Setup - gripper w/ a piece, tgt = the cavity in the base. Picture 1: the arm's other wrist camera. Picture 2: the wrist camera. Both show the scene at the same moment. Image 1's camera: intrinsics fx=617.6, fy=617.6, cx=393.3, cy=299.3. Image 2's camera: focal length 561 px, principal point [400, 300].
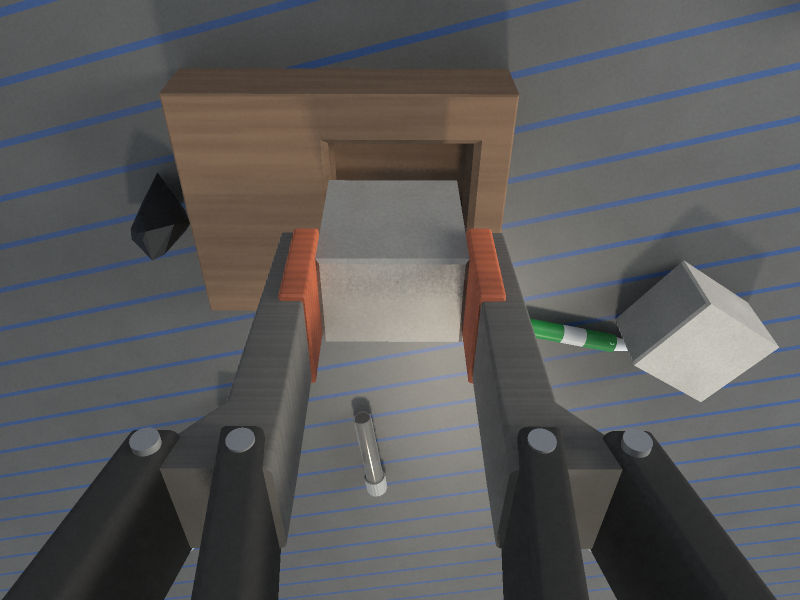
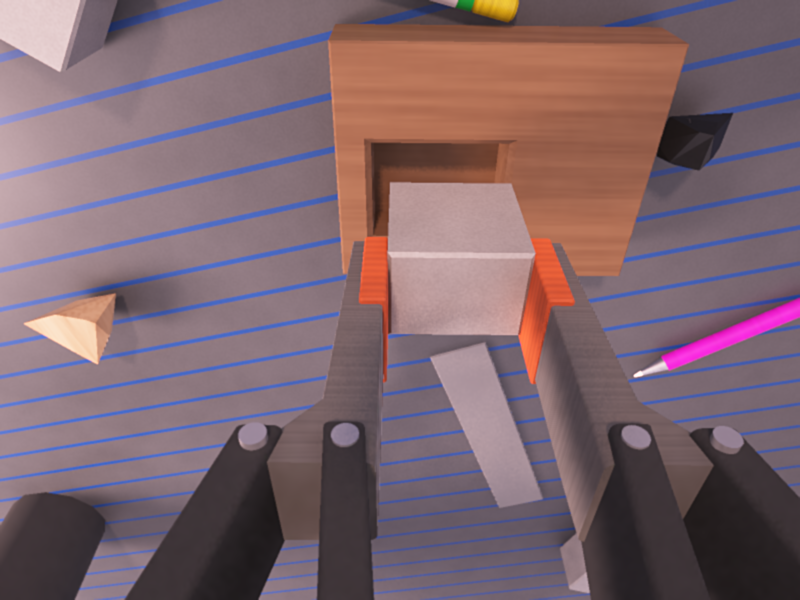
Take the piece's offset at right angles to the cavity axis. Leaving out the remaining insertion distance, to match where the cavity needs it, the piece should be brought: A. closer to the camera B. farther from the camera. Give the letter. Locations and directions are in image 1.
B
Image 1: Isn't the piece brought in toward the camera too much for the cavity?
Yes
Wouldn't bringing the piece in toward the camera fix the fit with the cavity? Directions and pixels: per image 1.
No
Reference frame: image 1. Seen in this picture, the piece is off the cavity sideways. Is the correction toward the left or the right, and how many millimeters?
Toward the right, 2.4 mm
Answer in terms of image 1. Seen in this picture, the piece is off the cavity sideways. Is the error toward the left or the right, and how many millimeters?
Toward the left, 2.4 mm
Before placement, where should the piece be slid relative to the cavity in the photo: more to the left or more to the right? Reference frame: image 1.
It should be slid more to the right.
